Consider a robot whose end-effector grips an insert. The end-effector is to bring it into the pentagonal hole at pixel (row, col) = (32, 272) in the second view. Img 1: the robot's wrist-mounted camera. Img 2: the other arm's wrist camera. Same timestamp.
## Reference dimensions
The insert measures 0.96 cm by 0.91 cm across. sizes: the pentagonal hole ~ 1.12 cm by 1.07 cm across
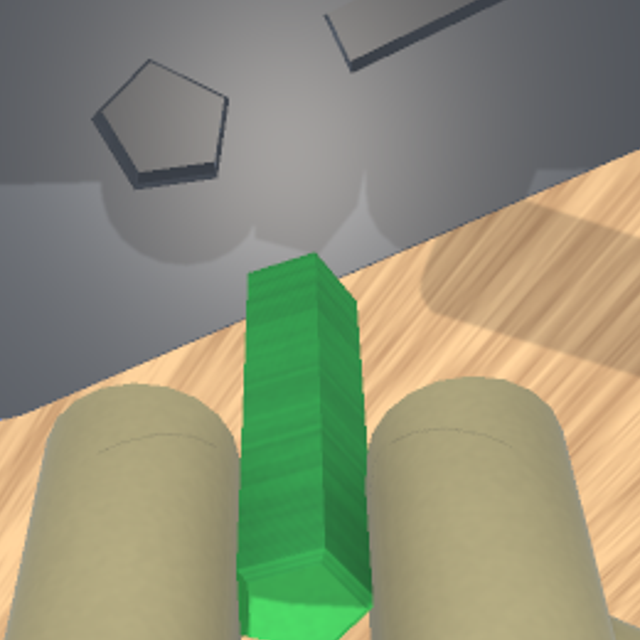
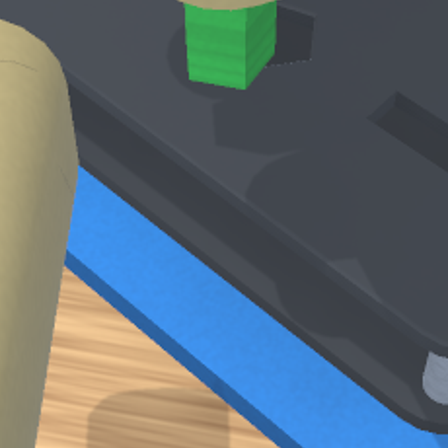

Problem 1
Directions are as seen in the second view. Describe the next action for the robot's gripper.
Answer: Roll the insert 25 degrees anticlockwise, as seen from its back end. Move the insert 5.0 mm to the right and 14.4 mm further from the camera. Then slide it straight in.
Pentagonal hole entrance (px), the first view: x=164, y=129
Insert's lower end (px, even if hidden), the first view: x=297, y=298
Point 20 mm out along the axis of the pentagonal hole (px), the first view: x=146, y=246
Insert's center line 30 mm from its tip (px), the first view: x=300, y=529
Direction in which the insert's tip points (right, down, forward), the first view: [0.02, -0.66, 0.75]
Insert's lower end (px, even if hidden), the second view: x=226, y=60
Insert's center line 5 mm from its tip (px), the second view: x=226, y=27
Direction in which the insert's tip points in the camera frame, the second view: [0.01, 0.61, 0.79]
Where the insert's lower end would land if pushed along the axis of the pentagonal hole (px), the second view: x=227, y=126
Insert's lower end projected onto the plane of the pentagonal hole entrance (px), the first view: x=296, y=234
